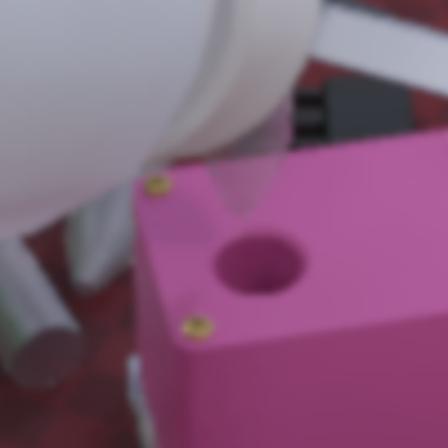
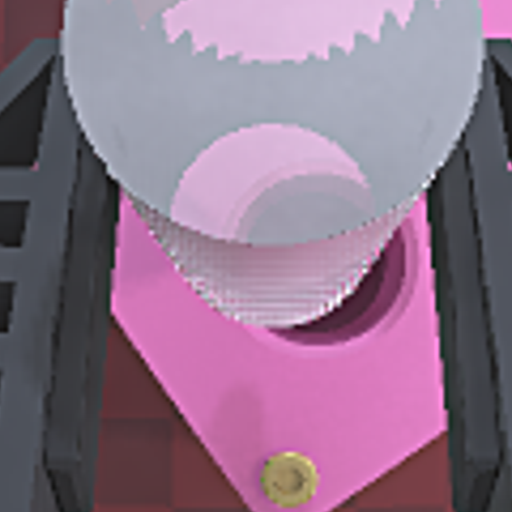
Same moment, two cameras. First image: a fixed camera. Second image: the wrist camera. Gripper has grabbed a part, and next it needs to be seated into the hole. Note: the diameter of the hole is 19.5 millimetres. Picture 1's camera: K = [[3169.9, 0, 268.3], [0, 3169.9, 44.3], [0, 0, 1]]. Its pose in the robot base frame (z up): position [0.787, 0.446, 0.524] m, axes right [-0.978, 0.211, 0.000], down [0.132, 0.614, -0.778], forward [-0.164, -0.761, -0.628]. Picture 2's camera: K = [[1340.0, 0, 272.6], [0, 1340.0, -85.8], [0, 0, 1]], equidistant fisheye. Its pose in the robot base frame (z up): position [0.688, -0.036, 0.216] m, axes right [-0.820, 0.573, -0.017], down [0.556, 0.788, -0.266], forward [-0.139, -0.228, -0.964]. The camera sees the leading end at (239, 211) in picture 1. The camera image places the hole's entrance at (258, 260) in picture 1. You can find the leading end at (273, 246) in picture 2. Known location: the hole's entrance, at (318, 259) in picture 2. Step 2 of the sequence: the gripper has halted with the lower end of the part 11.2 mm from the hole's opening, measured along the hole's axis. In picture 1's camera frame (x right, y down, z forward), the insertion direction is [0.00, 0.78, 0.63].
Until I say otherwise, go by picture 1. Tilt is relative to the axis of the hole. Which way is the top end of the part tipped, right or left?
It's tipped right.
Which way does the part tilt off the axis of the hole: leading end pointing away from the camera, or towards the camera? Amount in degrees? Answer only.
towards, 5 degrees
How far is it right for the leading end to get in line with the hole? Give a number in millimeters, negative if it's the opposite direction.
3.9
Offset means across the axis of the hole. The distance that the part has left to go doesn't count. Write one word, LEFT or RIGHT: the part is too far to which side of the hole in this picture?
LEFT
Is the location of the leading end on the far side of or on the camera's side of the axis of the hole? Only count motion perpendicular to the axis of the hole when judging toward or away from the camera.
far side
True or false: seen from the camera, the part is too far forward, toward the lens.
False
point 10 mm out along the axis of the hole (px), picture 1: (258, 225)
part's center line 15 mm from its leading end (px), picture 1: (242, 154)
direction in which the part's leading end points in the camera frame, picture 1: [-0.05, 0.82, 0.56]
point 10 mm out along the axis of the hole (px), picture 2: (320, 258)
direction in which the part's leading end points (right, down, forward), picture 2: [0.00, 0.35, 0.93]
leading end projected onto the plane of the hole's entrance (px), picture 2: (274, 248)
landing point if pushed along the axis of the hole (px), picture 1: (239, 250)
